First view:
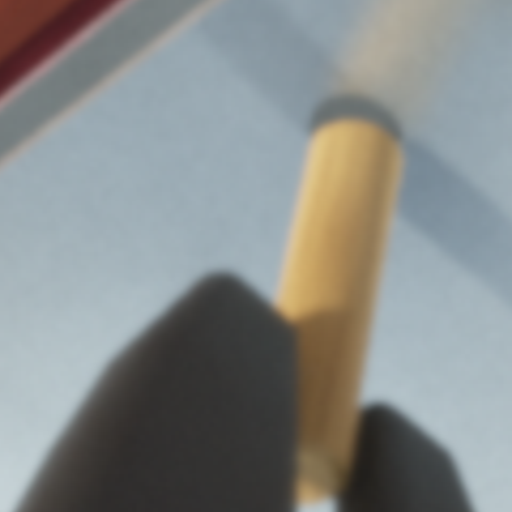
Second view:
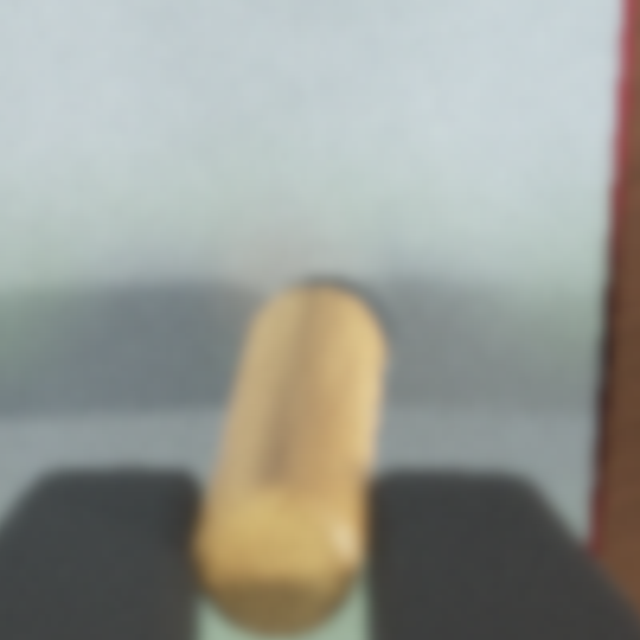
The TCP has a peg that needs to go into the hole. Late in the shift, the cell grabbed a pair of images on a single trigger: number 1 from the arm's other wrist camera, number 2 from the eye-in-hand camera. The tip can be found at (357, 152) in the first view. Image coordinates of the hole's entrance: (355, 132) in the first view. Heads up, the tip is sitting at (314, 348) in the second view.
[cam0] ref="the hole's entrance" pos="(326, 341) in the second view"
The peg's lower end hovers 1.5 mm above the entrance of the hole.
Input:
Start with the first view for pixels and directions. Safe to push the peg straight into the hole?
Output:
No. Tilt the peg's back end 5° left and 3° farther from the camera, pivoting on its tip. Shift the peg 0.5 mm left. Then slide it straight in.
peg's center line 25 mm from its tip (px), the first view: (302, 429)
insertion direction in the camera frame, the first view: [0.25, -0.78, 0.57]
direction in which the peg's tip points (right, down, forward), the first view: [0.16, -0.78, 0.60]
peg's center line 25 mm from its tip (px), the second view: (281, 534)
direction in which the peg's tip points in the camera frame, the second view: [0.08, -0.42, 0.91]
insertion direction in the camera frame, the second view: [0.02, -0.34, 0.94]
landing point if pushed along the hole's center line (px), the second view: (314, 341)
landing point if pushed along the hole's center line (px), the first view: (362, 137)

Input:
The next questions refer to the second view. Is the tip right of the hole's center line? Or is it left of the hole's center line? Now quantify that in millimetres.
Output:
left, 0.6 mm
